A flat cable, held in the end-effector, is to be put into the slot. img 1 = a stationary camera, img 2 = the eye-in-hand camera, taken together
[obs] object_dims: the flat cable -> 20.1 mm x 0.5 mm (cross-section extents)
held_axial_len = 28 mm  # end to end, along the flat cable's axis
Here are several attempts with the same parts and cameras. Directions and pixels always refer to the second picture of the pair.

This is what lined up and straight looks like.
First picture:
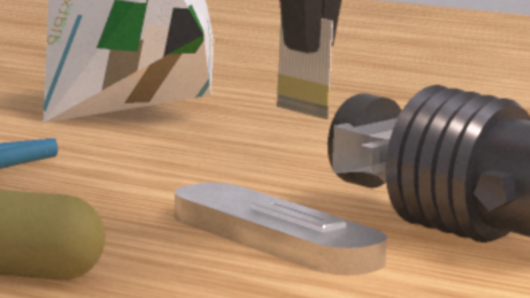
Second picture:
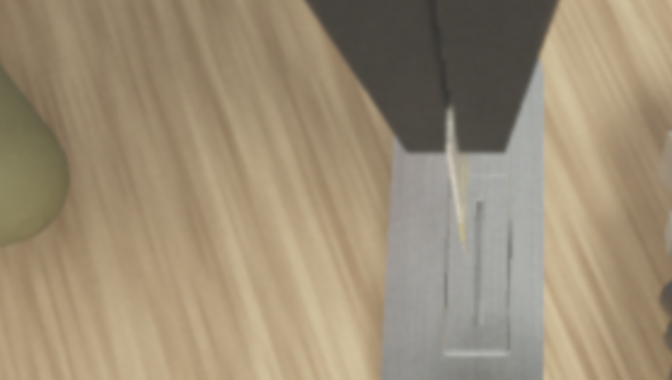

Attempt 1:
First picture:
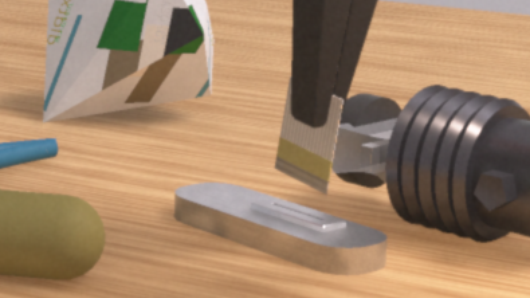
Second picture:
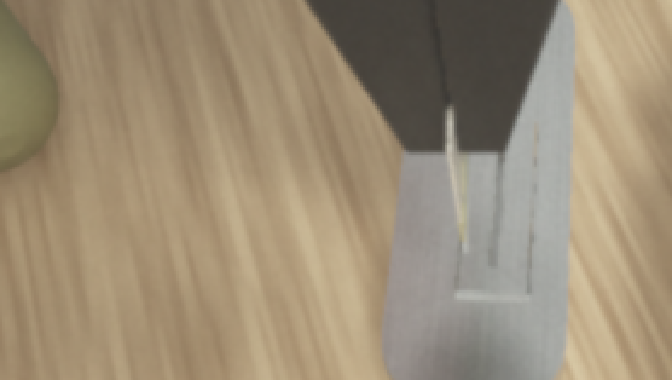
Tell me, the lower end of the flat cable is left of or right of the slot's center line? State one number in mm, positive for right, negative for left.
-4.0

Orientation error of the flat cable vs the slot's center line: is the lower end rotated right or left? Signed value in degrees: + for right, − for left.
1.2

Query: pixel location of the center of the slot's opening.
(498, 201)

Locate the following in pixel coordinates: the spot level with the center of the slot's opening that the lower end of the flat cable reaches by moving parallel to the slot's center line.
(470, 223)
